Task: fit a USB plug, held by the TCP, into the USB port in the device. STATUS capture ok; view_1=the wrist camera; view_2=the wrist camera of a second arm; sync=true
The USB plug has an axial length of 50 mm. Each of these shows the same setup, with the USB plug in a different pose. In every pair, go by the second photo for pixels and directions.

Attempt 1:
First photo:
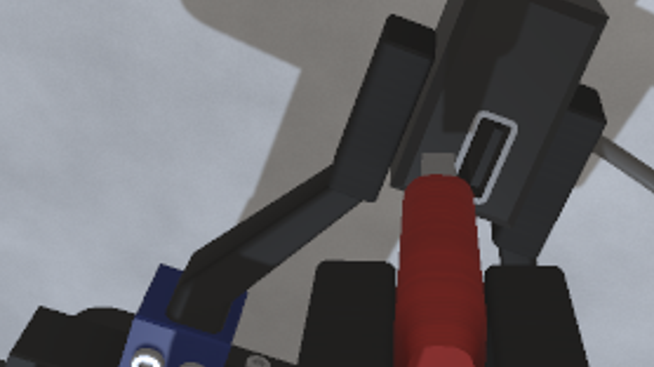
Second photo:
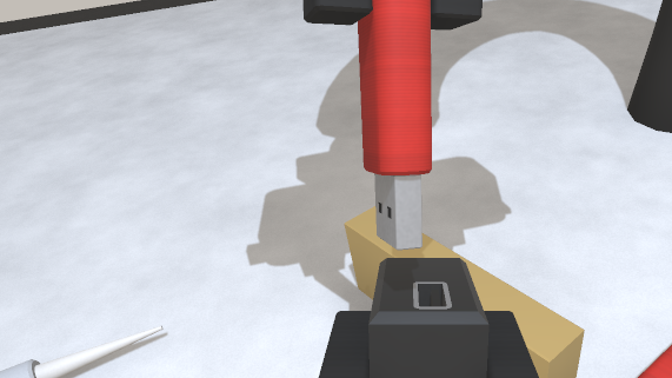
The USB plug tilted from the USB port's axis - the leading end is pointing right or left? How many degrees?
right, 1°
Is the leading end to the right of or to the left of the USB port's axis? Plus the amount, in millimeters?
left, 5.9 mm
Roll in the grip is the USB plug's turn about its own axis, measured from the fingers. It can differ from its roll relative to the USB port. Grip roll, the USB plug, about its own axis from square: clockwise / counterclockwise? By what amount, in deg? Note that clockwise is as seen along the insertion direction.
0°
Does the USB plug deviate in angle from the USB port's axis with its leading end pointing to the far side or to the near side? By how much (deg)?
near side, 2°
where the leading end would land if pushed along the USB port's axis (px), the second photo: (398, 300)
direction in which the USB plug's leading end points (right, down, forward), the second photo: [0.02, 0.97, 0.24]

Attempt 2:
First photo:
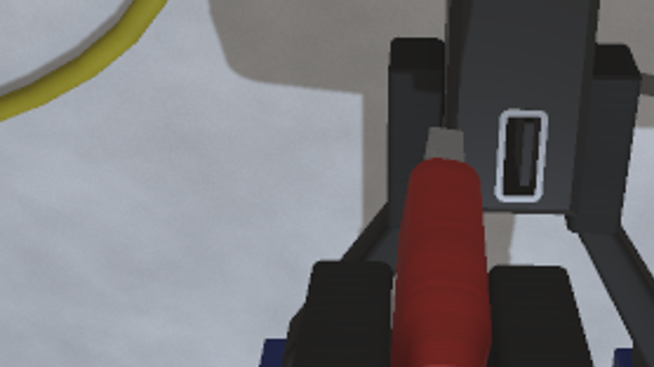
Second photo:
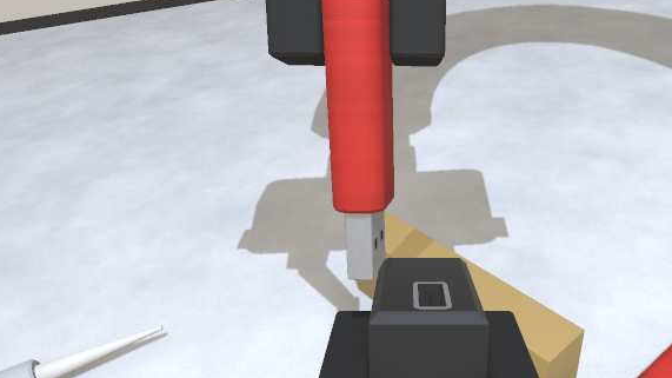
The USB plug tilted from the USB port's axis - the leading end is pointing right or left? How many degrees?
right, 1°
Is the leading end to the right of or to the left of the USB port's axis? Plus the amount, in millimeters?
left, 11.6 mm
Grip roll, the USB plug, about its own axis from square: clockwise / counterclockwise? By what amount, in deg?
clockwise, 8°
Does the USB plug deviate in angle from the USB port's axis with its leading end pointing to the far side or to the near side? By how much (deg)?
far side, 3°
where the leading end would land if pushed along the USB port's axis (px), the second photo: (368, 294)
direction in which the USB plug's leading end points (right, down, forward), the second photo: [0.01, 0.95, 0.31]

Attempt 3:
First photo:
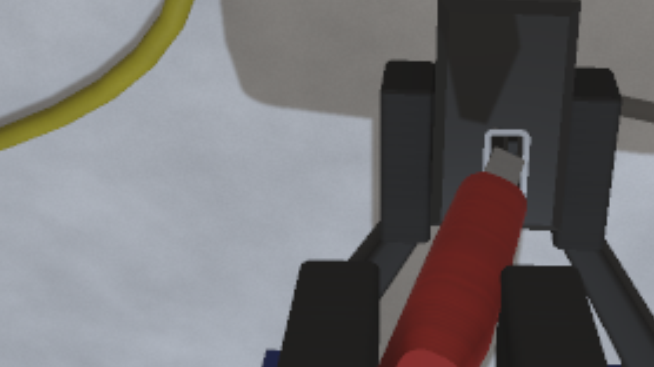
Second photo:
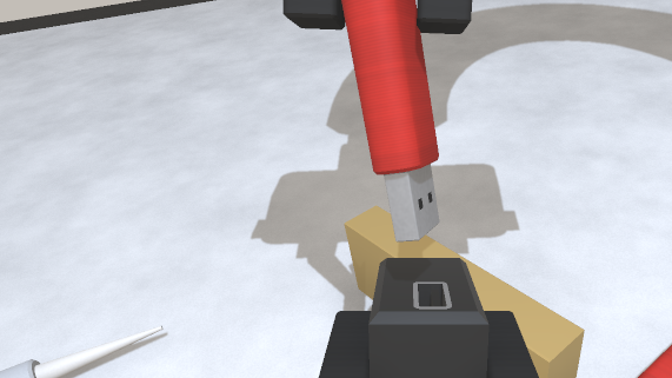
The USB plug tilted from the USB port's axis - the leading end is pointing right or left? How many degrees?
right, 10°
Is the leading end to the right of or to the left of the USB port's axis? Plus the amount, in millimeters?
left, 2.4 mm
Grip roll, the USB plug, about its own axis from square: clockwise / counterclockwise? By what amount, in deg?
clockwise, 21°
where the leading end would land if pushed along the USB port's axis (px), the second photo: (418, 290)
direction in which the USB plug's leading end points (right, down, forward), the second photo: [0.17, 0.95, 0.26]

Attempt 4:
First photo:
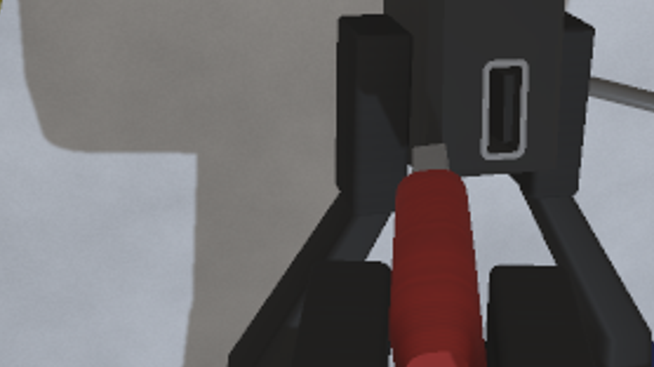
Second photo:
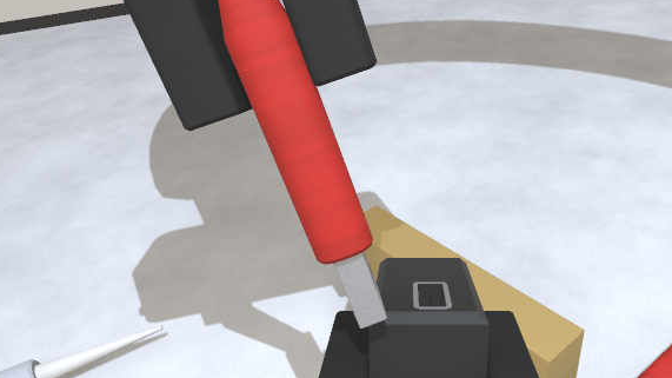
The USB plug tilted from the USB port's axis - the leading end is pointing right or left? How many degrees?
right, 18°
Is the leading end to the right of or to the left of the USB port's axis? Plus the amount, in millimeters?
left, 10.6 mm
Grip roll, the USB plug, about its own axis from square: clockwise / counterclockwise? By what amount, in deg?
counterclockwise, 9°
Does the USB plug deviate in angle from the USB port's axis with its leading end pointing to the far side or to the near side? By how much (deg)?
far side, 6°
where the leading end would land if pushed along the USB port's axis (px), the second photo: (370, 314)
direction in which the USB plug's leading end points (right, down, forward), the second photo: [0.31, 0.88, 0.36]

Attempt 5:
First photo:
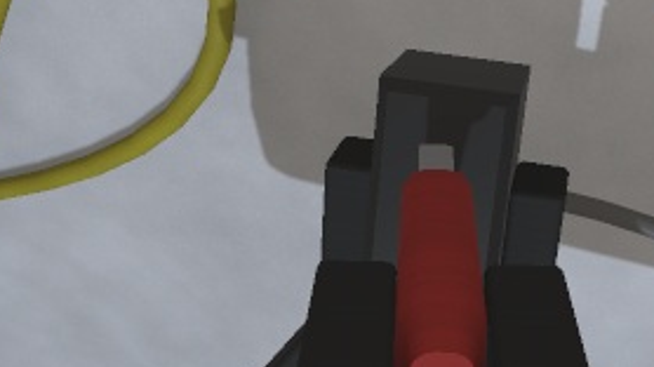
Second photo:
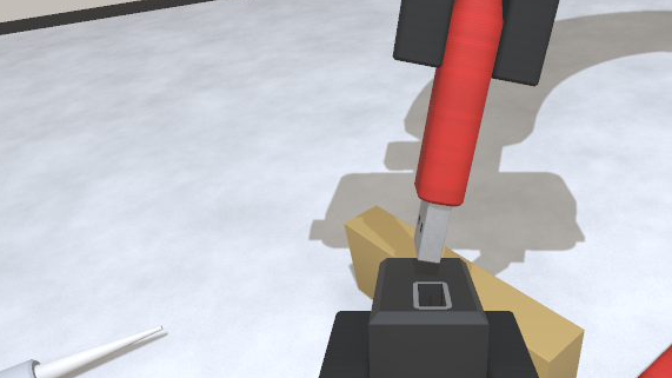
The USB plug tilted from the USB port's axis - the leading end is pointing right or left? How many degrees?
left, 10°
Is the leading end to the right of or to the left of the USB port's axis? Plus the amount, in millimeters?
left, 1.1 mm
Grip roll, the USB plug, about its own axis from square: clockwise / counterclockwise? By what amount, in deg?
0°
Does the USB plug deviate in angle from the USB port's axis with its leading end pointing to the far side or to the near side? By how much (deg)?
far side, 4°
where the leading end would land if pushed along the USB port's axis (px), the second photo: (425, 272)
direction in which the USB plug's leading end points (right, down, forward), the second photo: [-0.18, 0.92, 0.35]

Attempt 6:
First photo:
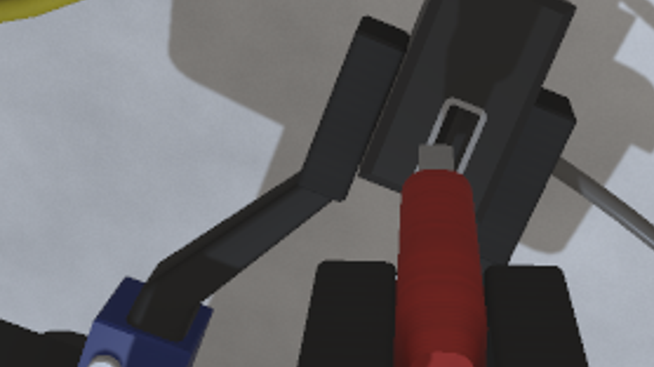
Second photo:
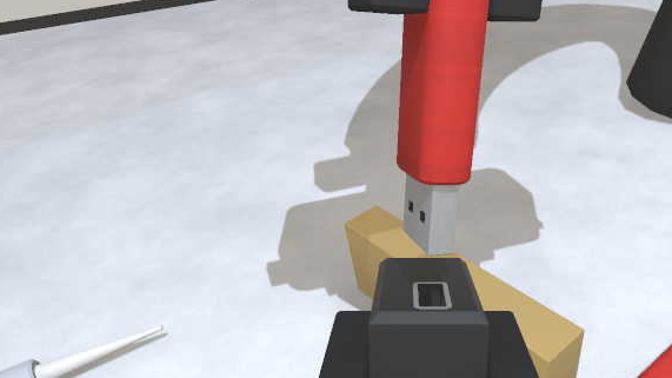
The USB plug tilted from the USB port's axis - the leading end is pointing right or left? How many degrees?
left, 4°
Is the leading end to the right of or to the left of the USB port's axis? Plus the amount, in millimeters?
left, 0.9 mm
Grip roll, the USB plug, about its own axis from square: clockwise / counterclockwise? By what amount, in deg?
0°
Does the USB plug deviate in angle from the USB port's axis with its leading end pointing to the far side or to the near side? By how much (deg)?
far side, 7°
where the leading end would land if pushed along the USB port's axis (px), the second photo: (426, 301)
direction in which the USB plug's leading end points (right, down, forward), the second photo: [-0.06, 0.92, 0.39]
